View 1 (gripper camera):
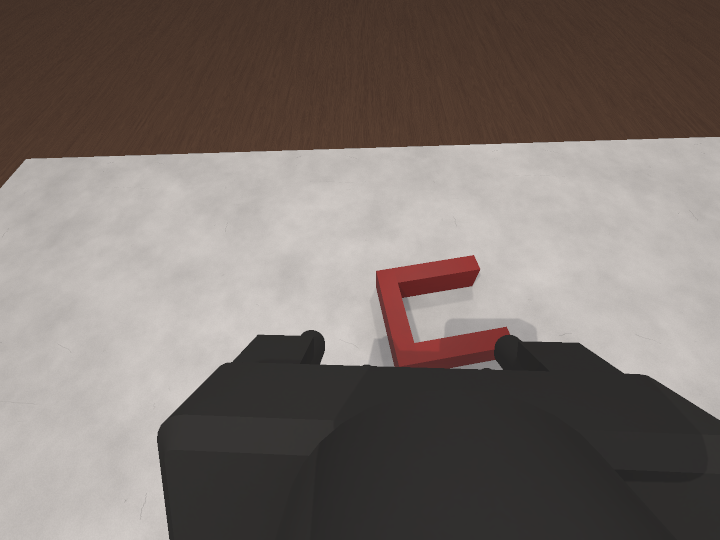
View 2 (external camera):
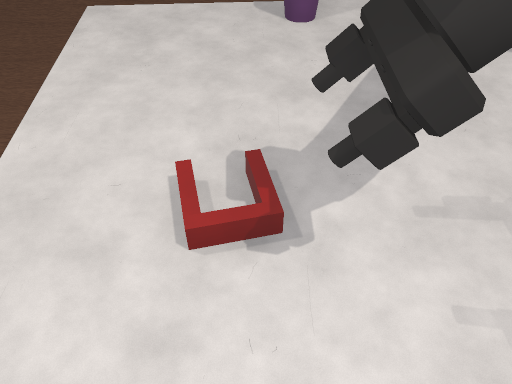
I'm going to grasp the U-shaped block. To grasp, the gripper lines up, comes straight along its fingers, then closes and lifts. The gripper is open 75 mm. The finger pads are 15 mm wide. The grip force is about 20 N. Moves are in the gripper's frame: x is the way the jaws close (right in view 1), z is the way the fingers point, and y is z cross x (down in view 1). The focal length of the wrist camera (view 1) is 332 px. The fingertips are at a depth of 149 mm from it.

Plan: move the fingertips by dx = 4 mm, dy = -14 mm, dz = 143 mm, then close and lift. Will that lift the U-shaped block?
No.
